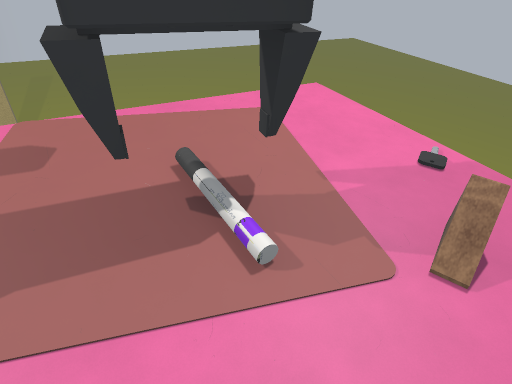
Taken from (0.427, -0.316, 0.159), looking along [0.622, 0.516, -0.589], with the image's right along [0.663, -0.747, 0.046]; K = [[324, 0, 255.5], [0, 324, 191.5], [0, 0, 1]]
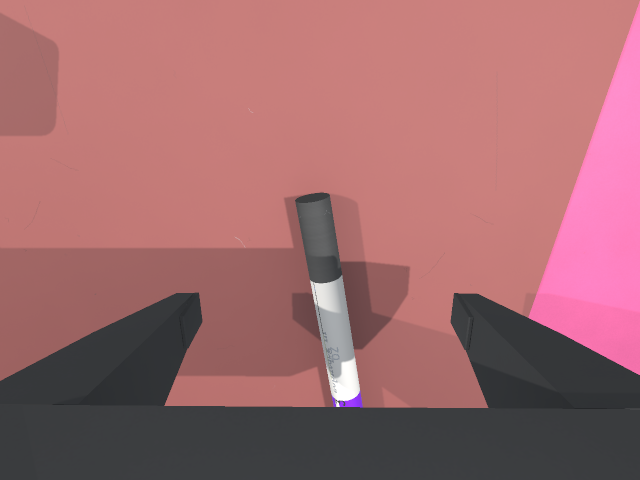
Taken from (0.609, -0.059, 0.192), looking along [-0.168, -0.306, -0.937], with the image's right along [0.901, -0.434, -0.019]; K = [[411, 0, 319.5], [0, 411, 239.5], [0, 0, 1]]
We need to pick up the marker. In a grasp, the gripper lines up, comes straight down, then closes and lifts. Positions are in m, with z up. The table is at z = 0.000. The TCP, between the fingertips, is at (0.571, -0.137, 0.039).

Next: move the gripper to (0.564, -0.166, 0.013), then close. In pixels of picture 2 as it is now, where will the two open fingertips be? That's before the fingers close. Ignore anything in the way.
(233, 331) and (442, 332)

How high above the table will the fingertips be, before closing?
0.013 m

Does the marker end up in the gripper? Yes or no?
No

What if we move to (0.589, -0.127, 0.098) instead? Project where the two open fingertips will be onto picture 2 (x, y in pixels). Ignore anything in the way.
(174, 360) and (564, 362)

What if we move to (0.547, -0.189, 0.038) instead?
(216, 410) and (440, 411)

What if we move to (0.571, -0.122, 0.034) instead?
(186, 271) and (436, 271)

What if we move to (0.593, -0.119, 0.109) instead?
(158, 356) and (598, 358)

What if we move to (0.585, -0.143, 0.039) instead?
(236, 305) and (488, 306)

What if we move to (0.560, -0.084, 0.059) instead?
(75, 223) and (383, 222)

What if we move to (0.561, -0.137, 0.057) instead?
(167, 338) and (441, 339)
